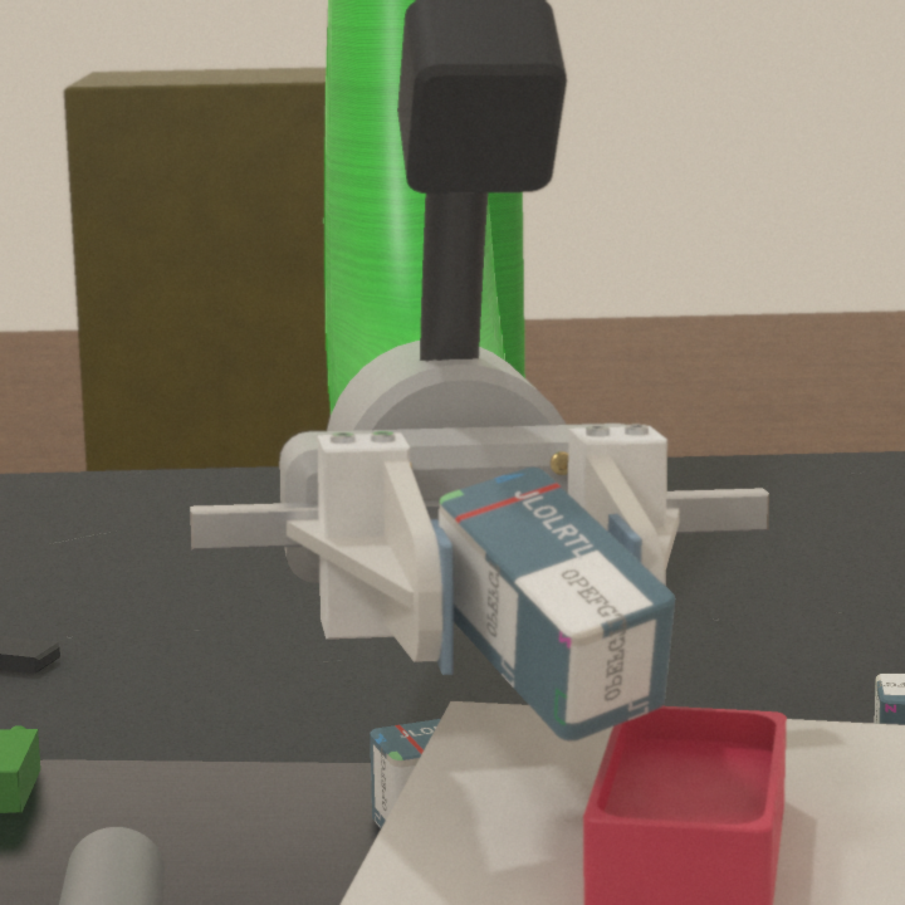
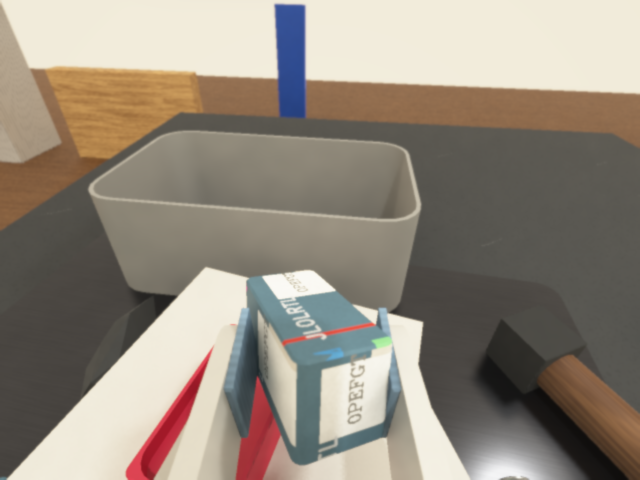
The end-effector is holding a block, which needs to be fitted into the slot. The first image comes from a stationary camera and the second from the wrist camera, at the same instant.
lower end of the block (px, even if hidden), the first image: (548,651)
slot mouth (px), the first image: (690,762)
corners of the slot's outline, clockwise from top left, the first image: (627,706), (778,714), (763,826), (592,815)
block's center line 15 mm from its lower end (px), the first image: (551,586)
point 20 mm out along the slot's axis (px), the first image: (691,657)
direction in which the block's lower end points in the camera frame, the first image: [-0.02, 0.82, 0.57]
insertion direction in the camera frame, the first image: [0.02, 0.97, 0.25]
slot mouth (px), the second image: (228,399)
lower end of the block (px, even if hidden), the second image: (305,385)
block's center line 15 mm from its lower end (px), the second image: (306,335)
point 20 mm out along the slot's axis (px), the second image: (218,361)
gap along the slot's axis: 20.0 mm
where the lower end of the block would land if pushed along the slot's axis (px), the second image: (305,423)
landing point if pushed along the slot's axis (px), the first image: (548,756)

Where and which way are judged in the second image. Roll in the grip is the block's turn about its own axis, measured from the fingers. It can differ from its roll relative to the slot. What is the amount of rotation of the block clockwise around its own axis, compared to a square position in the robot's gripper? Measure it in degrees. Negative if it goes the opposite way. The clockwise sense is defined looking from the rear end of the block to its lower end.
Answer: -23

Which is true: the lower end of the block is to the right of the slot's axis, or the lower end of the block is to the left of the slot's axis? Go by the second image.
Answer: right

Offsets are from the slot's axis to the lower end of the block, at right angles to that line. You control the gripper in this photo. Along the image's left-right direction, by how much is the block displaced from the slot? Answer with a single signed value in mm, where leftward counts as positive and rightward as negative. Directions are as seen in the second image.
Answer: -22.0 mm

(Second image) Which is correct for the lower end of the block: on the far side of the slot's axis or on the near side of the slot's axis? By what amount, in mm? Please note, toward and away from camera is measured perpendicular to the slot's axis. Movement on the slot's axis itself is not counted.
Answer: 13.3 mm to the near side

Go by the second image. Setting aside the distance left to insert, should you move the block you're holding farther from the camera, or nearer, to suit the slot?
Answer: Farther

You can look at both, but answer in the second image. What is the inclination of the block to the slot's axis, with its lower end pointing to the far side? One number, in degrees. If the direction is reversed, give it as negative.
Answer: -20

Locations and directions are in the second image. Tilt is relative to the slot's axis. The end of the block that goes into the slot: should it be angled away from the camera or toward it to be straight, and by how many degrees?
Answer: Away from the camera, 20°

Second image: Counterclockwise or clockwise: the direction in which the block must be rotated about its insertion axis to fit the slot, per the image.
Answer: clockwise

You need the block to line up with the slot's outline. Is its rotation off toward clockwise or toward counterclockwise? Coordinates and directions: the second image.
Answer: It's off toward counterclockwise.

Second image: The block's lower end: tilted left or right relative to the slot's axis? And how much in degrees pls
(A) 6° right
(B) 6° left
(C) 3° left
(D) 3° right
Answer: B

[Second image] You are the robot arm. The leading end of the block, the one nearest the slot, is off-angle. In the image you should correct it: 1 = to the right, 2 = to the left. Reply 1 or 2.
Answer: 1

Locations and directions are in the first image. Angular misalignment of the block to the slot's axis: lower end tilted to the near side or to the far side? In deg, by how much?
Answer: 21° to the far side
